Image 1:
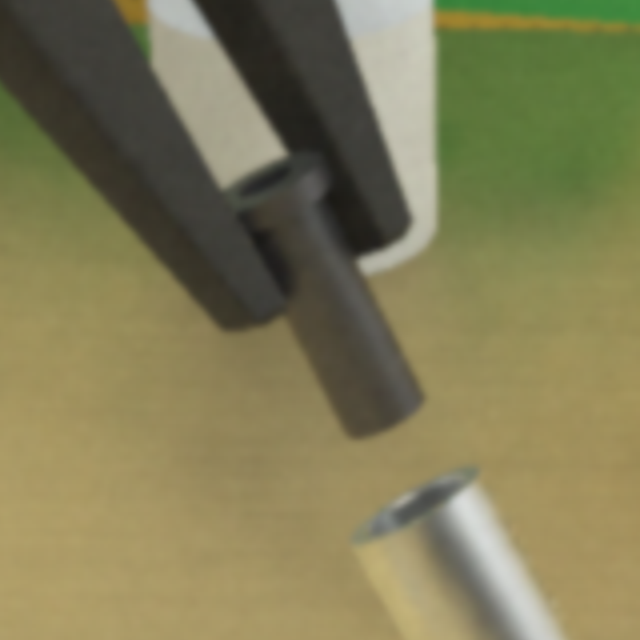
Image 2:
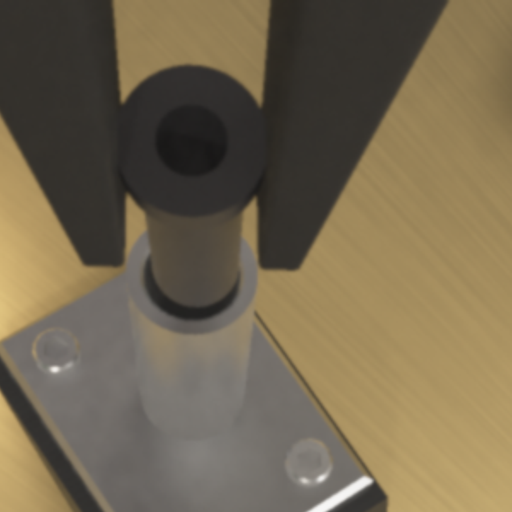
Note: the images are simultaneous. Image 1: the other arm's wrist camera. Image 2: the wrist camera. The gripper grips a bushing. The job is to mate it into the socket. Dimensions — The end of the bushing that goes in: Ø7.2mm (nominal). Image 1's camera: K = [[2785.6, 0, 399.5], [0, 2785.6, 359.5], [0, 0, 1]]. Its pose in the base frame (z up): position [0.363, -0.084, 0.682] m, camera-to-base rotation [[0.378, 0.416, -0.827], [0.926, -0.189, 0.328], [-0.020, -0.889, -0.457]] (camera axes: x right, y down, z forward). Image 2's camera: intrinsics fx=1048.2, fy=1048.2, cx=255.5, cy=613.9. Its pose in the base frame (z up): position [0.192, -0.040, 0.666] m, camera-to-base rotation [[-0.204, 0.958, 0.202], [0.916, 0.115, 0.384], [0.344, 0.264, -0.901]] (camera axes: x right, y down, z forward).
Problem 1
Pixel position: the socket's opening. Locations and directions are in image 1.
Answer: [414, 505]

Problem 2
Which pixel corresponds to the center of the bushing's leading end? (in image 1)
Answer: [384, 414]

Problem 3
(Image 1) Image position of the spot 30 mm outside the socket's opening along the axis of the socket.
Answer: [229, 182]

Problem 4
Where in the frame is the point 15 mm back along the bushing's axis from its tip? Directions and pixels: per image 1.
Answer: [301, 252]

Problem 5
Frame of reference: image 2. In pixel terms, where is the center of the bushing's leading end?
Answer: [195, 263]

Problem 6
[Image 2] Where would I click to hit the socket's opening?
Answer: [192, 273]

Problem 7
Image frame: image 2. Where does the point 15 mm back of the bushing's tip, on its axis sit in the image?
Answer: [193, 184]

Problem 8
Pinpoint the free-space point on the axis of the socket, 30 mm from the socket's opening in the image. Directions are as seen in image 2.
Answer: [191, 28]

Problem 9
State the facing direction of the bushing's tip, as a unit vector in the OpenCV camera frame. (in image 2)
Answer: [-0.05, 0.03, 1.00]

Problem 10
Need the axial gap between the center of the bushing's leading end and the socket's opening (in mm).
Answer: 8

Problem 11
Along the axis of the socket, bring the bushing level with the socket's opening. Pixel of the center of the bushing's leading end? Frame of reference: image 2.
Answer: [195, 312]

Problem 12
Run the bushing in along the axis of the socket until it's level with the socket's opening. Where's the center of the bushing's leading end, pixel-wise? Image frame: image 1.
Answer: [436, 504]

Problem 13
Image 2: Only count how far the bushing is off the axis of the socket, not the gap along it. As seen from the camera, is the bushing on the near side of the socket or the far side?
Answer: near

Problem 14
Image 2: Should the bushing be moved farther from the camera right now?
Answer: Yes

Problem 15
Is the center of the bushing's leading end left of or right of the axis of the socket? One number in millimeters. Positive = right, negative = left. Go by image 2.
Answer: 0

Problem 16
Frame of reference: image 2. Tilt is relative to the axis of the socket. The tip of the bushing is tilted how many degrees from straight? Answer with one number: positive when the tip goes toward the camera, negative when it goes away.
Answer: -10°

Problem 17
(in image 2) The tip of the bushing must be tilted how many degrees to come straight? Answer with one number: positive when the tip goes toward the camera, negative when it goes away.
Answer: +10°

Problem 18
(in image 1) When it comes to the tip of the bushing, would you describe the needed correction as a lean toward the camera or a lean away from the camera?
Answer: Toward
